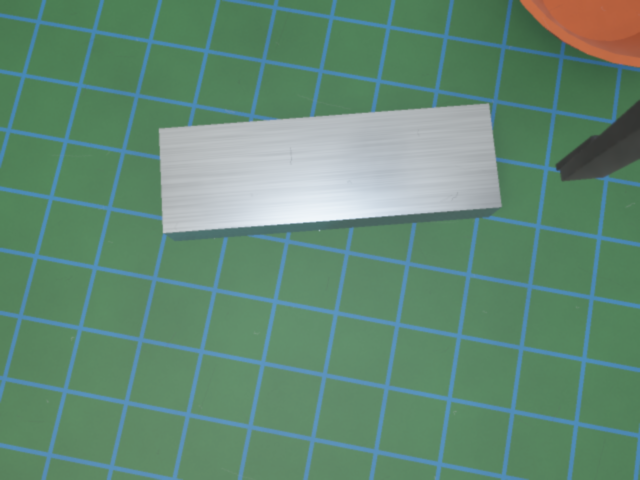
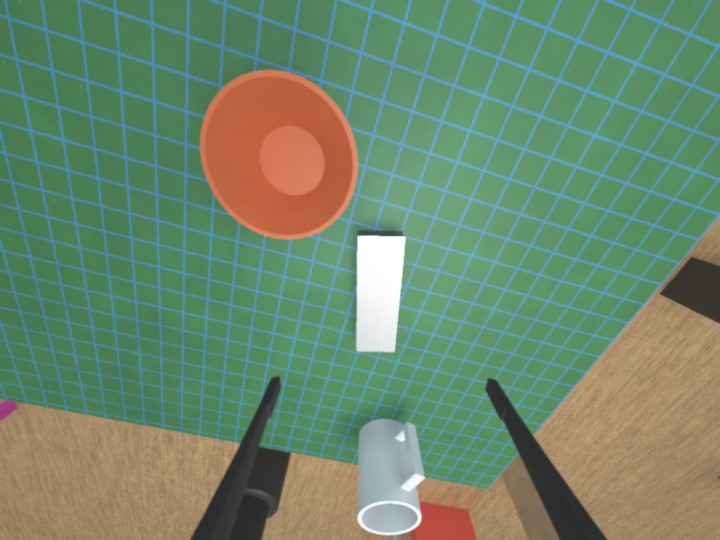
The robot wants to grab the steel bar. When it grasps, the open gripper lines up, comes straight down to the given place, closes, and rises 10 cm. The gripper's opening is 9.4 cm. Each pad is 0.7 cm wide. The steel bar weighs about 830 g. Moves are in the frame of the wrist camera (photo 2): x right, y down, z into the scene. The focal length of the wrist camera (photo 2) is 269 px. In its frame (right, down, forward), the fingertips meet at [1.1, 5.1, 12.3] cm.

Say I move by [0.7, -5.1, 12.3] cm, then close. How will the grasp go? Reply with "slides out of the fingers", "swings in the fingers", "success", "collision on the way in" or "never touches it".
never touches it
